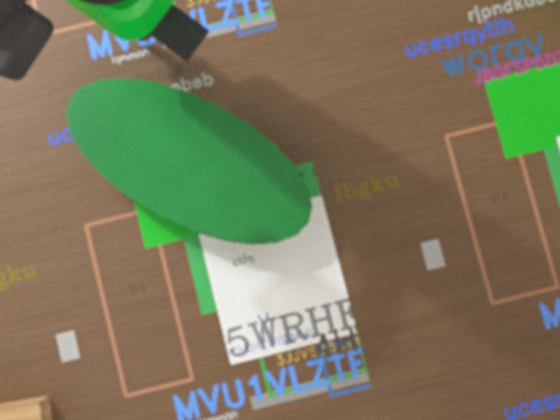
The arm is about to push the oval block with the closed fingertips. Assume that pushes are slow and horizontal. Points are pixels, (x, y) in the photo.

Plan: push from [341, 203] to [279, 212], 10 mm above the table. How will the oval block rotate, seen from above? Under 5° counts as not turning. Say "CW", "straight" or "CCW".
CW
